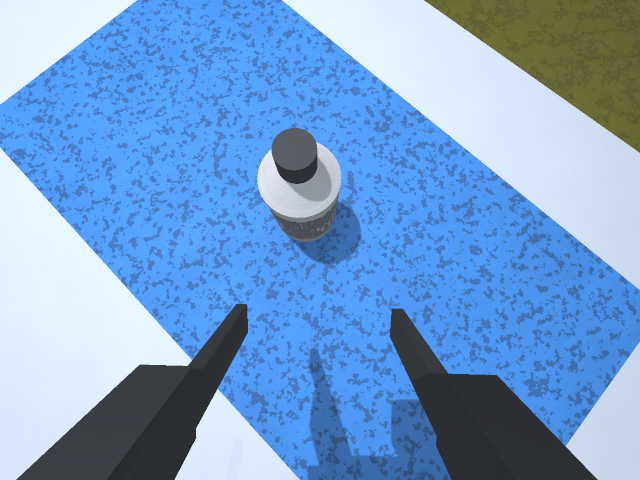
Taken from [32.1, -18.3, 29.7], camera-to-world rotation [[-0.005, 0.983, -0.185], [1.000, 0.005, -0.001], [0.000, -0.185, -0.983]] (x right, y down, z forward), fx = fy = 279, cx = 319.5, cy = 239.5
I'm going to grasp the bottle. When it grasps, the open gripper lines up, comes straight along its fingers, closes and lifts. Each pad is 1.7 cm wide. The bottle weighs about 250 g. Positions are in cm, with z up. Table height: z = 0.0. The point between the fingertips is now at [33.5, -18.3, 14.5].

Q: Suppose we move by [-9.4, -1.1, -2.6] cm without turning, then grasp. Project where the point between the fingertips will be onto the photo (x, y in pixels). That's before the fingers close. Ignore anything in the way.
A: [303, 173]

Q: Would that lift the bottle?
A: Yes

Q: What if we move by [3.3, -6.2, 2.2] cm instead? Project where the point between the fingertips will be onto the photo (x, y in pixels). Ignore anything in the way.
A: [173, 405]

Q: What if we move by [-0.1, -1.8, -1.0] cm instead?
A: [287, 316]

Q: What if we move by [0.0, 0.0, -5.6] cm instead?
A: [319, 312]

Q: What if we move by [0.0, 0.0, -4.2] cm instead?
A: [319, 314]

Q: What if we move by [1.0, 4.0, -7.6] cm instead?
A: [370, 324]

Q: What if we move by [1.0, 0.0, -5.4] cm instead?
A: [319, 327]

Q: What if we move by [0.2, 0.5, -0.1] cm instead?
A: [328, 325]

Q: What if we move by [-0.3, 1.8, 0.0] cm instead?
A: [352, 314]
